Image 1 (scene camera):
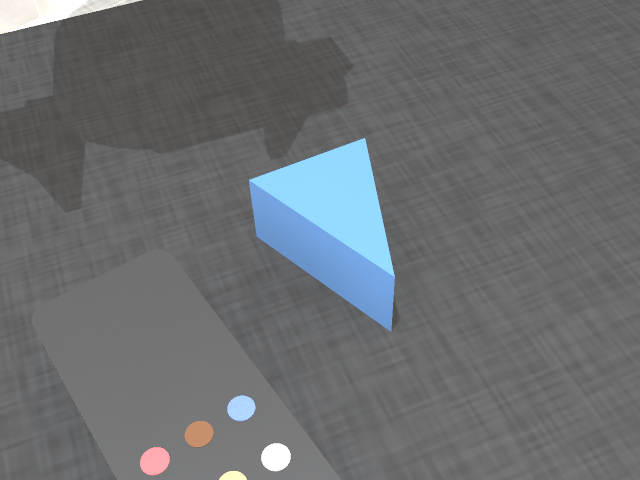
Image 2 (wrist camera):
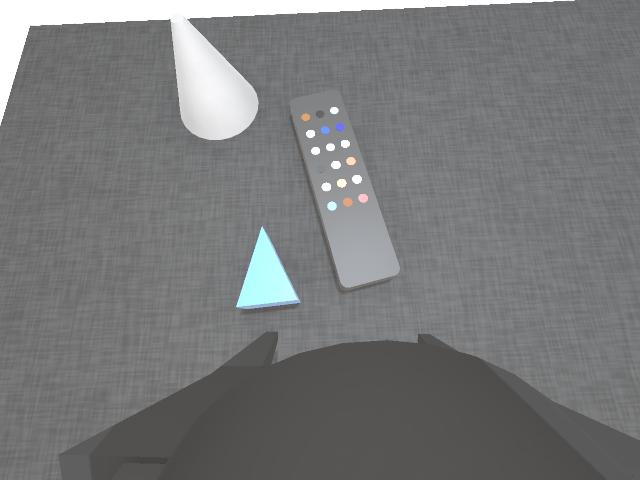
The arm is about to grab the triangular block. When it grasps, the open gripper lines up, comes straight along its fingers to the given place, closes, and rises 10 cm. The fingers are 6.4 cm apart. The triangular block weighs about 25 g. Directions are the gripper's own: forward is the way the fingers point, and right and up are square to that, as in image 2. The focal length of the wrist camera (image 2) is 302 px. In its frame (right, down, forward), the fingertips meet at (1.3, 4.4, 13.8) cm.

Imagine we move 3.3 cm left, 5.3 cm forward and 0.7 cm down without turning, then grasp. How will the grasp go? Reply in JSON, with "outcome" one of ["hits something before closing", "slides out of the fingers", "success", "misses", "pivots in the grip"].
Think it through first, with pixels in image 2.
Open fingertips: (239, 306) and (339, 307)
Their height above the table: 2.9 cm
Way in: clear.
Between the pads: nothing. They close 0.3 cm short of it.
Answer: {"outcome": "misses"}
